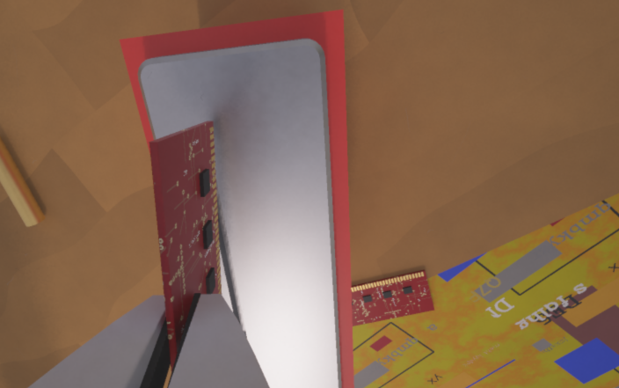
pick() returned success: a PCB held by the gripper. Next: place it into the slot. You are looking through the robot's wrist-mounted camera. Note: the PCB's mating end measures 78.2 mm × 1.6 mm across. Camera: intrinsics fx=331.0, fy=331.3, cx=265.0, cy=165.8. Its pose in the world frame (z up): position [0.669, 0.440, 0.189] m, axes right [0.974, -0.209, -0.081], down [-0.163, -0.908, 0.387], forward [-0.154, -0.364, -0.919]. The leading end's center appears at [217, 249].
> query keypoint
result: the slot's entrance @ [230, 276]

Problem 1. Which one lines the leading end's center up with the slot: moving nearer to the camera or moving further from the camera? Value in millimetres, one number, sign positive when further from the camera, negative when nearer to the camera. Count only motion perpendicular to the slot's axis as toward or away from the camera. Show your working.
Leading end at [217, 249], slot at [230, 276]
Gap along the axis ≈ 8.9 mm
Pushed straight in, it lands at [222, 232]
Its miss has a component of 40.0 px nearer to the camera
Scale that way ≈ 2.37 px/mm
Offset = 40.0 / 2.37 = 16.9 mm
Final answer: 16.9

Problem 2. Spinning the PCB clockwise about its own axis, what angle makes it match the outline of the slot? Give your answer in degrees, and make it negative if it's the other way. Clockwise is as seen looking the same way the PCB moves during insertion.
-5

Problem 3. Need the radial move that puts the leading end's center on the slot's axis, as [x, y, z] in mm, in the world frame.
[-2.1, -18.1, 0.0]

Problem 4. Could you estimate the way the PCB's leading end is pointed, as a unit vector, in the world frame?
[0.00, -0.16, -0.99]

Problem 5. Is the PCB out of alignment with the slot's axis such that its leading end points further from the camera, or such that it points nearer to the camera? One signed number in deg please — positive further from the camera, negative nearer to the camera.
8

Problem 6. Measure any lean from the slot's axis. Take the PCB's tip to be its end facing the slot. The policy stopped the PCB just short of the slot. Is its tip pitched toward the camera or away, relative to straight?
Its tip is pitched away from the camera.

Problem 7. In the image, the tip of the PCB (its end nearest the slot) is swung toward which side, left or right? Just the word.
right

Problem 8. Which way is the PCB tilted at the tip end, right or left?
Right

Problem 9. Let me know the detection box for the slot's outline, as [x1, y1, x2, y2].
[204, 172, 250, 356]

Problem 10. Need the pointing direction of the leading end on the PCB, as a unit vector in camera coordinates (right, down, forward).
[0.11, -0.23, 0.97]

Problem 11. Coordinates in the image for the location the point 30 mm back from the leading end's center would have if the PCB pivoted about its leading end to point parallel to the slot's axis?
[188, 332]
